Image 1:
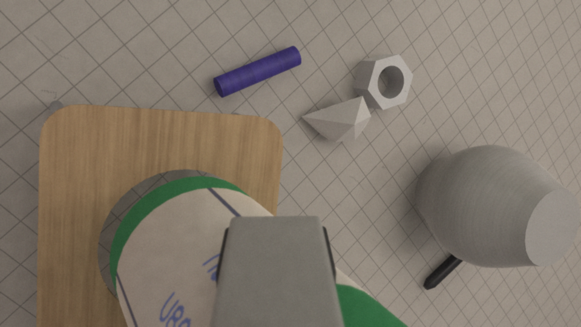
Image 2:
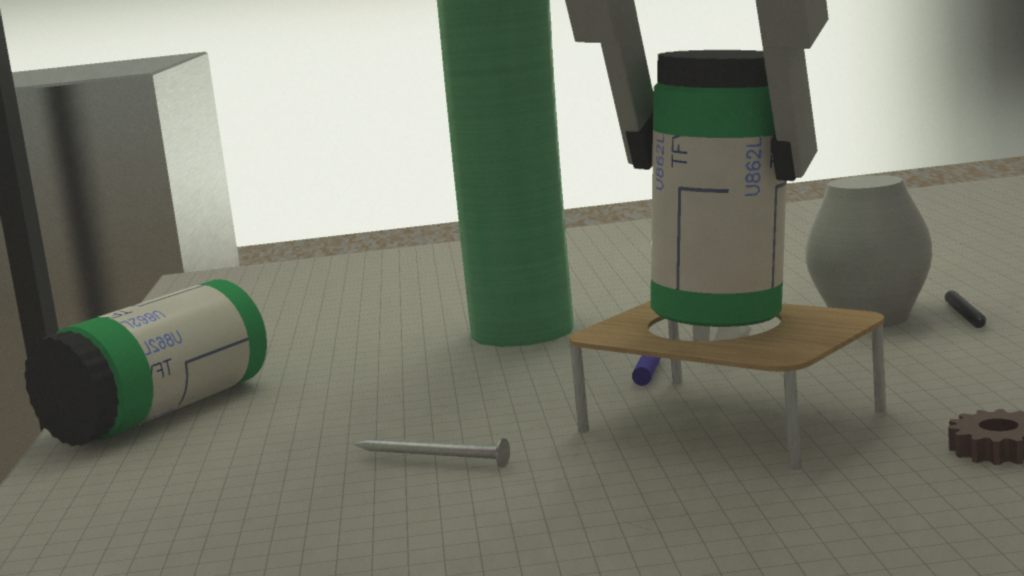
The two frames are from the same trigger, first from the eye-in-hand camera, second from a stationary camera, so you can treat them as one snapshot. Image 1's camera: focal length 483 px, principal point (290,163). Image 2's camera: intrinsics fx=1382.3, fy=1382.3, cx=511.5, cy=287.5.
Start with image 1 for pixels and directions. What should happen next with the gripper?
Swing the held jar's rear end 2 deg to the left and 5 deg toward the top of the picture, pivoting on its leading end. Move the held jar 2.3 mm to the left. Then guide it straight in.
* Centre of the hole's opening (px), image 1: (181,245)
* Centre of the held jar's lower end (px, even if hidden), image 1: (190,248)
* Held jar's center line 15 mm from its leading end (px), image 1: (203,266)
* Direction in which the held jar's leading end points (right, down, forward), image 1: [-0.48, -0.28, 0.83]
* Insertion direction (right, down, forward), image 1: [-0.44, -0.20, 0.88]
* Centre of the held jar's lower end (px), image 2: (715,310)
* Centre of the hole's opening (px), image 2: (714,322)
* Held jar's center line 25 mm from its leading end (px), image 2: (716,256)
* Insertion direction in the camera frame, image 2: [0.10, 0.97, 0.23]
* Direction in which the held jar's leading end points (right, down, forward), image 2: [0.01, 0.97, 0.24]
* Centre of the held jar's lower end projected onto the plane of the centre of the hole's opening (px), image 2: (716,320)
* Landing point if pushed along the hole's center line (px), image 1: (187,244)
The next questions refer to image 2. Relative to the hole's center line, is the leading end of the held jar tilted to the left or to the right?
Left
